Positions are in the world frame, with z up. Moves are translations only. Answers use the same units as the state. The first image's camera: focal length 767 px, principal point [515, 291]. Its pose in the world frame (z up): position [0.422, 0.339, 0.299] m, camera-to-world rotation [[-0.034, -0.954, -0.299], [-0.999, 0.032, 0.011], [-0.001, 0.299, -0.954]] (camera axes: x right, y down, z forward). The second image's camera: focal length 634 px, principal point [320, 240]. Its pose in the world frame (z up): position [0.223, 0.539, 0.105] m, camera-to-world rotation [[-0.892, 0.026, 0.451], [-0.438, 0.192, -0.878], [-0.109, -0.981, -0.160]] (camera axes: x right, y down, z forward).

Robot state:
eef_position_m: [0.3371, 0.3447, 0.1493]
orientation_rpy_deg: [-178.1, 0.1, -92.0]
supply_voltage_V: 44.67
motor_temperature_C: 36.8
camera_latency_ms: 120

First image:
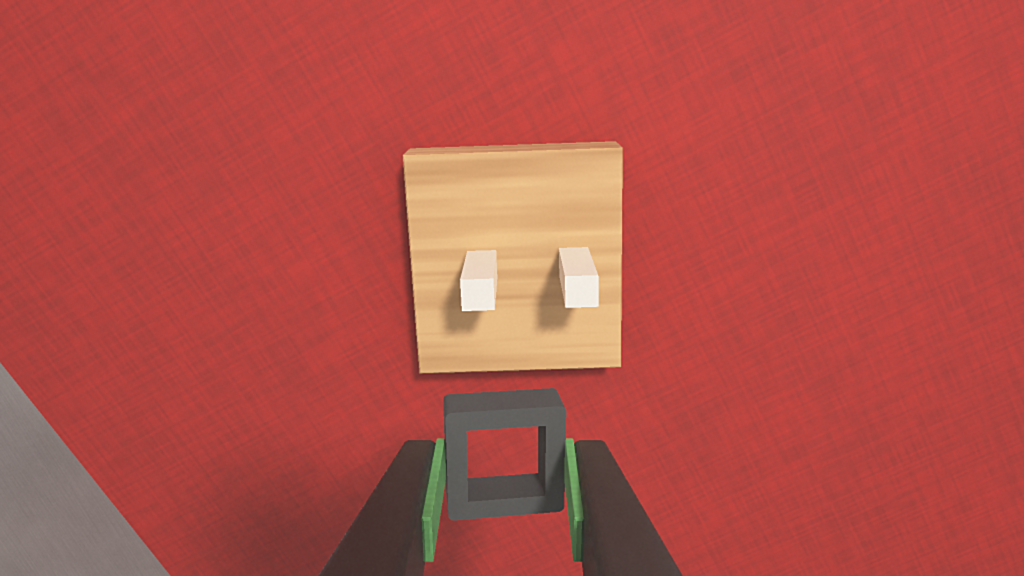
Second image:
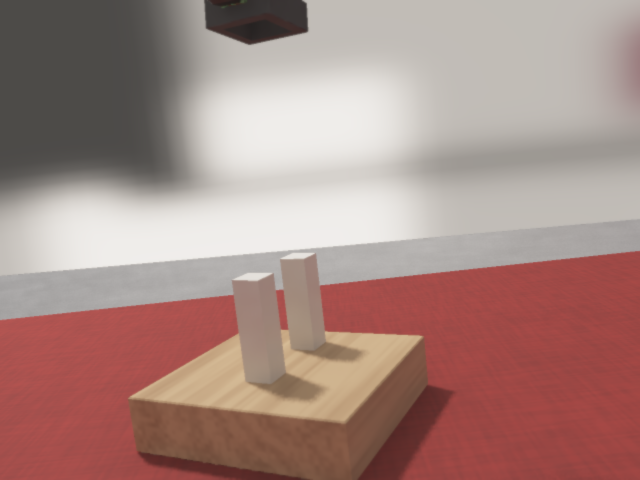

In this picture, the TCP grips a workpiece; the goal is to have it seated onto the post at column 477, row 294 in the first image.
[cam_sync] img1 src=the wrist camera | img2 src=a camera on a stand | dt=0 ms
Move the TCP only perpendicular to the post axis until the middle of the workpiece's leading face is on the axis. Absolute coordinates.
[0.3461, 0.3537, 0.1493]
